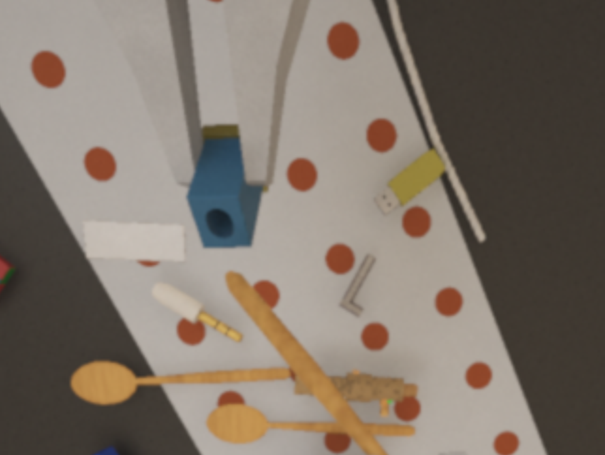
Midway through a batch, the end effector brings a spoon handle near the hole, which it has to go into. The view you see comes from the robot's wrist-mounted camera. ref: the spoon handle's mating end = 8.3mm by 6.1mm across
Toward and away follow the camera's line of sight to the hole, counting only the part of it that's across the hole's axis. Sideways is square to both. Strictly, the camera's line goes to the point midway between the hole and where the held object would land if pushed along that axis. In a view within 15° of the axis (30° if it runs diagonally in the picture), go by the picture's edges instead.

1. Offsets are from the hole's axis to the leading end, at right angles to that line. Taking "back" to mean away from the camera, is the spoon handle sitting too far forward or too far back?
too far back
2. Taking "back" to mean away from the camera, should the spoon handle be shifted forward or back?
forward
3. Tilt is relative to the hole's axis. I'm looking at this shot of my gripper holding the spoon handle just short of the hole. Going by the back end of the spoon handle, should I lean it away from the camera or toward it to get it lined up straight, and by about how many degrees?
Away from the camera, 16°
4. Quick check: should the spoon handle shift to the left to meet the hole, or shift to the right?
It should shift to the left.
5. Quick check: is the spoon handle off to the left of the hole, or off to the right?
It's off to the right.
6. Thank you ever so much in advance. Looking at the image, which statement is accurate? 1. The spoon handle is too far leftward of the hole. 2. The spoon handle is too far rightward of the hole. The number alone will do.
2
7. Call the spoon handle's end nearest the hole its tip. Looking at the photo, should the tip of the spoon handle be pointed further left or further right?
It should be pointed further right.
